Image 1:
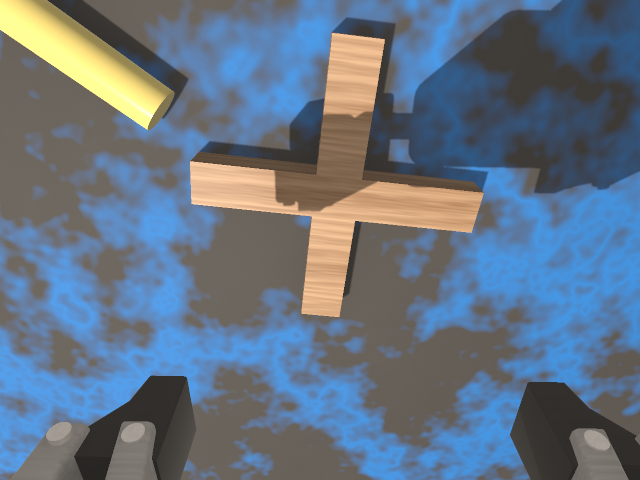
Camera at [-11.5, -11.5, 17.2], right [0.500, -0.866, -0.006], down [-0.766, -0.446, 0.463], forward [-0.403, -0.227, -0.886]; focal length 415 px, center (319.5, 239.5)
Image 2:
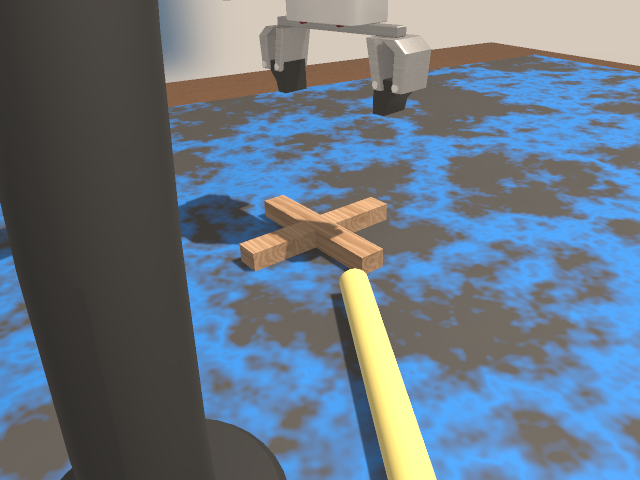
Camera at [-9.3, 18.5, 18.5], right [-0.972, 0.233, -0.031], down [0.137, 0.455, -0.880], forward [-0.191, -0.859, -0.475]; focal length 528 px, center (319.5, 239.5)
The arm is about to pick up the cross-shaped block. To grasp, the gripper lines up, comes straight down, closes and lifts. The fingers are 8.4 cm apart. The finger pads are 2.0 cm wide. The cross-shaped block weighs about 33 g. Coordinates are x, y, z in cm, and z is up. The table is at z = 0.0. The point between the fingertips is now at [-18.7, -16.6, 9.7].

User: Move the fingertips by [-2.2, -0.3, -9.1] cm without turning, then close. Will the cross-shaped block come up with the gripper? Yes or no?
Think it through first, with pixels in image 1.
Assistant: Open fingertips: [234, 279] and [411, 282]
Their height above the table: 0.6 cm
Way in: clear.
The fingers overlap it by 0.7 cm from their tips.
Width at the pads: 2.0 cm
Once gripped, the pads press on it head-on.
Weight: about 33 g
Center of mass: [335, 192], 4.5 cm horizontally from the middle of where it's gripped
The pads can hold that.
Answer: Yes

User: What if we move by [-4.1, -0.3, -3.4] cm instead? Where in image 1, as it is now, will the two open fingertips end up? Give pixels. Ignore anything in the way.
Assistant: [184, 401] and [410, 405]

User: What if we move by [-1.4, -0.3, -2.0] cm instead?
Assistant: [201, 383] and [466, 387]
